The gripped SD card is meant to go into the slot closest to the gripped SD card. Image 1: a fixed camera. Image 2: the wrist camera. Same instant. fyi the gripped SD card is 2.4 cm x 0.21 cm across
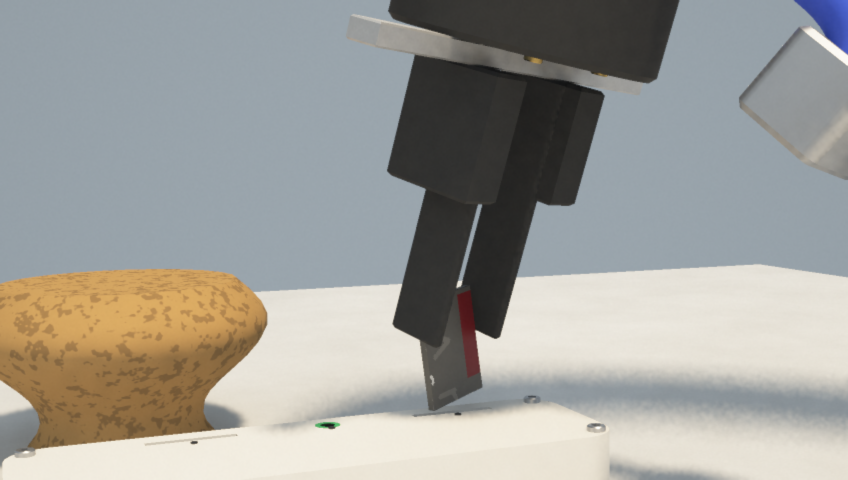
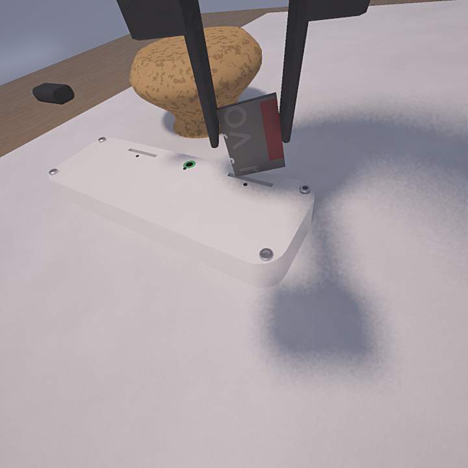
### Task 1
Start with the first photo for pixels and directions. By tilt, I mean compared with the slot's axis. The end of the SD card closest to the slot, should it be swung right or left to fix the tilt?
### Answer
It should be swung left.

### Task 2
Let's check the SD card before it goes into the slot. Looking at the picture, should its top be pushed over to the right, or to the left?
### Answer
Right

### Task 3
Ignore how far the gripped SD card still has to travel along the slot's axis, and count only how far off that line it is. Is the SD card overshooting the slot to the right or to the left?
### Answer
right

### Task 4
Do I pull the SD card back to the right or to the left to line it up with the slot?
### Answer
left

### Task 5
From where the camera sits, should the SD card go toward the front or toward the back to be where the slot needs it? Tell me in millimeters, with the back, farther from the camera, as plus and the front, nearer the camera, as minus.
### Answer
-5.7 mm

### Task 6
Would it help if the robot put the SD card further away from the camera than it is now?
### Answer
No

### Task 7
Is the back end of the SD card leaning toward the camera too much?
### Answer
Yes

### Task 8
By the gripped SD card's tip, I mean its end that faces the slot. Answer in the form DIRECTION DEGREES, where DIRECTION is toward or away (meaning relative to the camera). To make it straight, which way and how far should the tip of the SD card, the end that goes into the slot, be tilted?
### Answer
toward 3

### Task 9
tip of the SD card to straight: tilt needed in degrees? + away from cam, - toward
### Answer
-3°
